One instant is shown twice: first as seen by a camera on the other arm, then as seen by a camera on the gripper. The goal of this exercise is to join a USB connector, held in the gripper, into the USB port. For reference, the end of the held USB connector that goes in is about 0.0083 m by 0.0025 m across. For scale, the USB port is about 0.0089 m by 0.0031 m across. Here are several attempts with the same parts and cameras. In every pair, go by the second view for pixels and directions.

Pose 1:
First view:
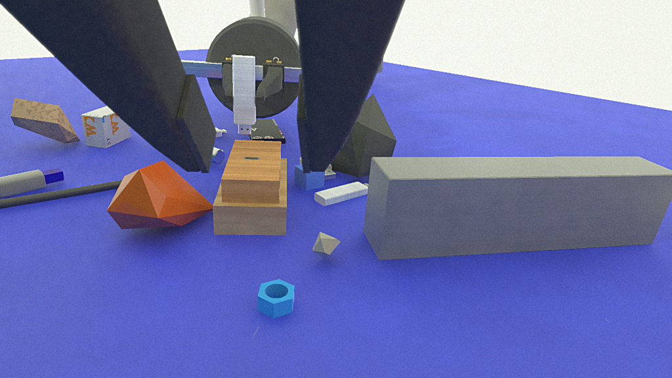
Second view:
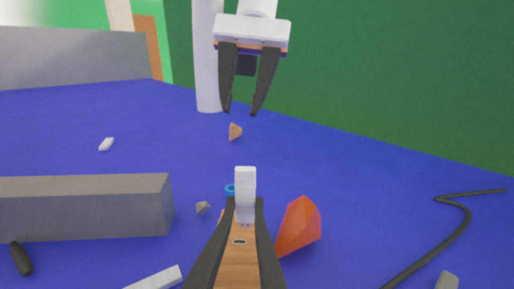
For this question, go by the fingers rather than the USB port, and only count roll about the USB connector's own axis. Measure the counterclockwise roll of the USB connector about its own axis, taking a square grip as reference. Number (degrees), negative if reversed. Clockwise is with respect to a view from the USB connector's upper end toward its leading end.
1.4

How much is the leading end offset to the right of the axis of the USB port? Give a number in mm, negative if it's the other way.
4.1

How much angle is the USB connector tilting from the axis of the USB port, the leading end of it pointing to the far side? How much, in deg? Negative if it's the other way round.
0.0

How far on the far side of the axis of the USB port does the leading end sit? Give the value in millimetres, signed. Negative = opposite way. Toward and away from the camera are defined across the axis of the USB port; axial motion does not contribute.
-2.1

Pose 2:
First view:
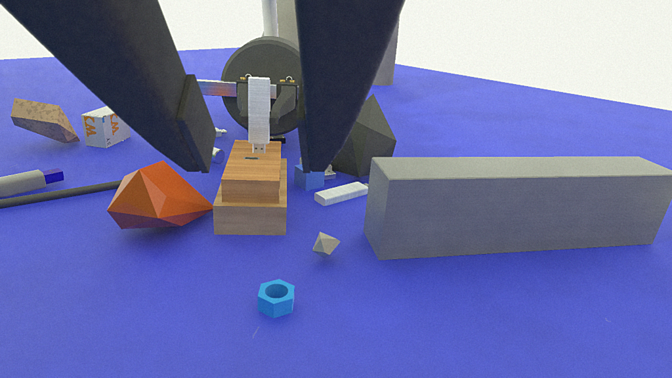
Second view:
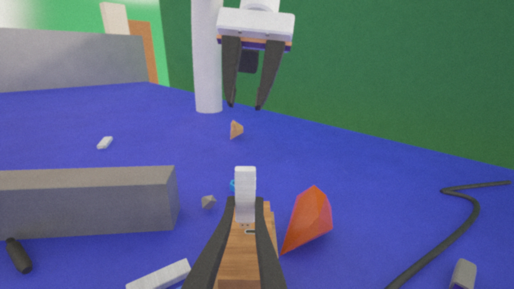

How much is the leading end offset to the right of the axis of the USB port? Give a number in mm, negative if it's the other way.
-4.9

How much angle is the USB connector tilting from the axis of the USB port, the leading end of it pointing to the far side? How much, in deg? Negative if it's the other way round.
1.4

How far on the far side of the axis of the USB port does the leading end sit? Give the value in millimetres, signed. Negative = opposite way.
0.0

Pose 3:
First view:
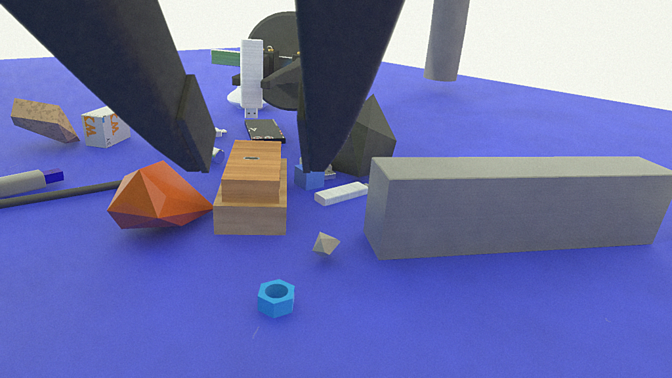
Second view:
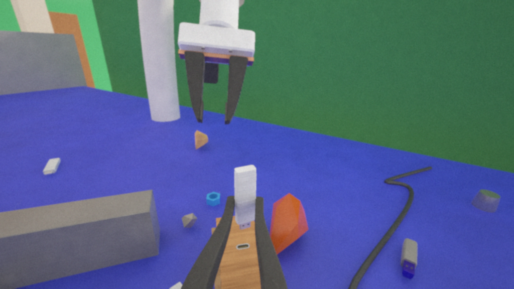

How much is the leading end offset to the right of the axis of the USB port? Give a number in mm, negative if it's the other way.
1.5

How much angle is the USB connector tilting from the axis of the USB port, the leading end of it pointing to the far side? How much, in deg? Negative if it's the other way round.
0.8

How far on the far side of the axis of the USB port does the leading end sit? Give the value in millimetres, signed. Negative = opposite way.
-6.5

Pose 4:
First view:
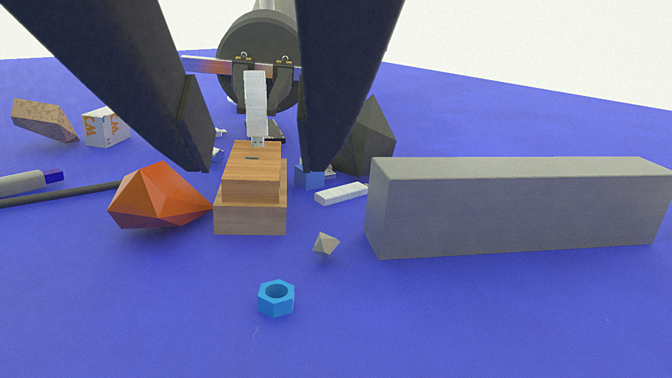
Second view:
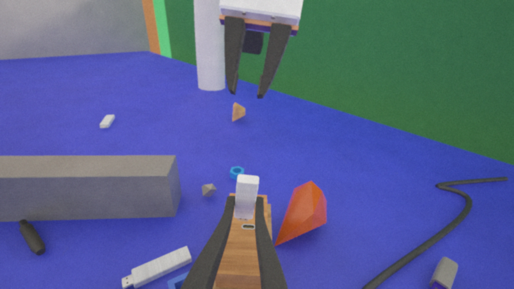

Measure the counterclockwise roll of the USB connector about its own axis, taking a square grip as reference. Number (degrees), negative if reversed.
-0.9

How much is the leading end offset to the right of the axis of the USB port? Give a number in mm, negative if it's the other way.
-4.4

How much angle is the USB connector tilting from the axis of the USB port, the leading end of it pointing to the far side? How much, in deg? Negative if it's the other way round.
12.9

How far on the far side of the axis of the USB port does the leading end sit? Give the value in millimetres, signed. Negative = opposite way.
-0.4
